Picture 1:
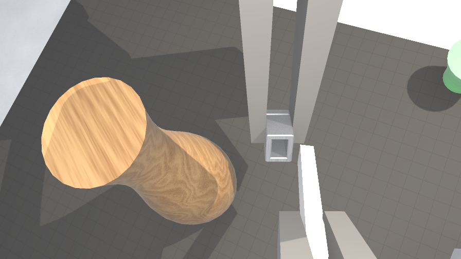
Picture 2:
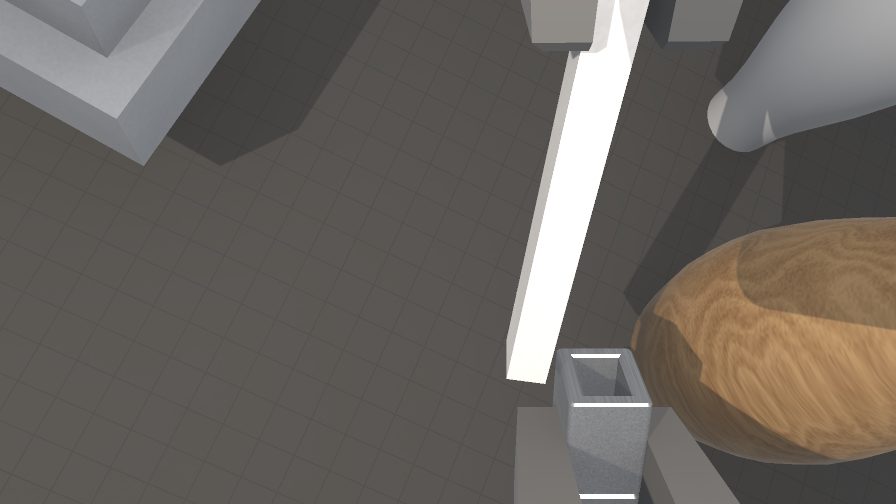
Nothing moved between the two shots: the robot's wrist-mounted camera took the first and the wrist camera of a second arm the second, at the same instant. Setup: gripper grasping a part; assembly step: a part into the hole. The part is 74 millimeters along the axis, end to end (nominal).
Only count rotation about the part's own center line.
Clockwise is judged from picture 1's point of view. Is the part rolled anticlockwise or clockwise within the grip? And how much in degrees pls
clockwise, 4°
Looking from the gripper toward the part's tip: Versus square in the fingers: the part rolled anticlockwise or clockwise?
clockwise
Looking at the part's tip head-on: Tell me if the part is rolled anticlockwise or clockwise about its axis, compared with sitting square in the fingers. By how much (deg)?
anticlockwise, 4°
